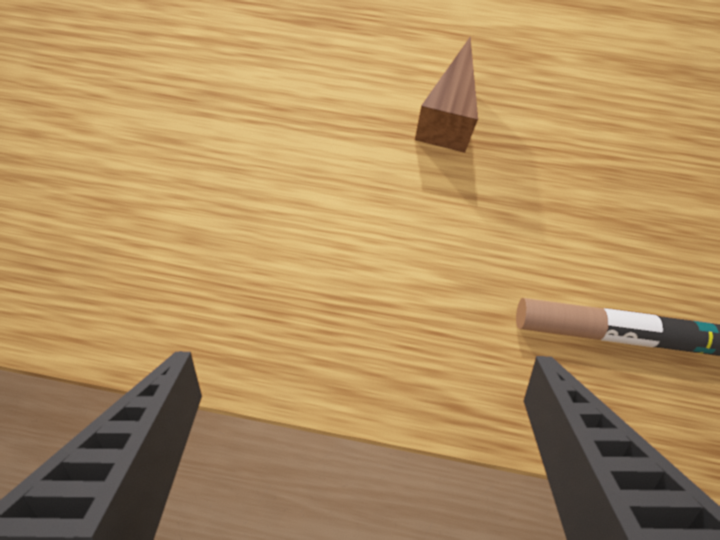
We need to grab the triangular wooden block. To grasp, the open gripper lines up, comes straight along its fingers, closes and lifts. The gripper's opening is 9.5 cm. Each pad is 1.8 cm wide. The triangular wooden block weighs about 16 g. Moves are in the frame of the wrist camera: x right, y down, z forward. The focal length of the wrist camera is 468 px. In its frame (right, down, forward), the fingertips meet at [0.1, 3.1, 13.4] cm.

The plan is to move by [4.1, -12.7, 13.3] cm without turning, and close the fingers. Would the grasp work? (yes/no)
yes

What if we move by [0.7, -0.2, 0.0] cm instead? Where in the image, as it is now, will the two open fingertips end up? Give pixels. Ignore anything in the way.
[222, 367] and [554, 372]

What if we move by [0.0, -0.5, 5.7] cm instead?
[245, 331] and [478, 334]
